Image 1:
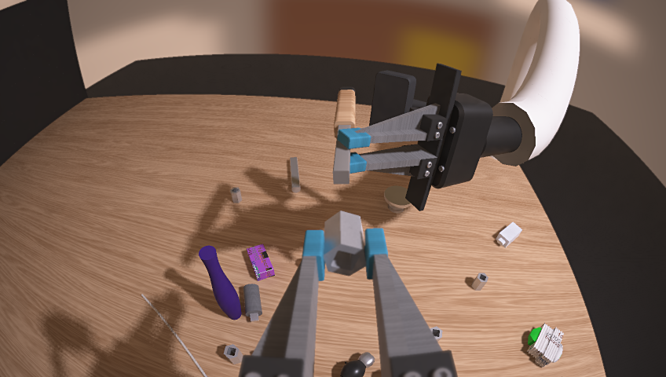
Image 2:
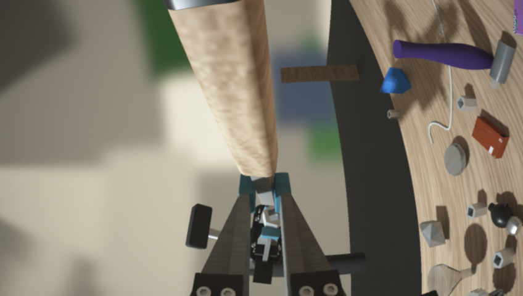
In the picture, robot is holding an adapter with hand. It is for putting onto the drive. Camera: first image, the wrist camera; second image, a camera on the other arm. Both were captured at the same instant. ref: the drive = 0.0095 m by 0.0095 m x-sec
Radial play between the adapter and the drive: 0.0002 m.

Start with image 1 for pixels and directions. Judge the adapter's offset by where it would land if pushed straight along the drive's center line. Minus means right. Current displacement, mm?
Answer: -3 mm
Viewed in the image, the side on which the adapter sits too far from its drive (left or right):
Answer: Right
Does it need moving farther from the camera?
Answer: No.
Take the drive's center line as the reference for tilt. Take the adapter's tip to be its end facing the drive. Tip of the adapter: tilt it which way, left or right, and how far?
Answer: 3° to the right
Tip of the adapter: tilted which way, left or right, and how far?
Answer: 3° to the left
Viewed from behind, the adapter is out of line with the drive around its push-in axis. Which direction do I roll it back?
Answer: Counterclockwise
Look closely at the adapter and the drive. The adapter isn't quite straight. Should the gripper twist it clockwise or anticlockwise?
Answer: anticlockwise
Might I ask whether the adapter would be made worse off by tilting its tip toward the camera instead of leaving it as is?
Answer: No
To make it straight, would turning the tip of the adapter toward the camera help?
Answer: Yes
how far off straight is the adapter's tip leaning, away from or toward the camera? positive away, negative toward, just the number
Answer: +7°
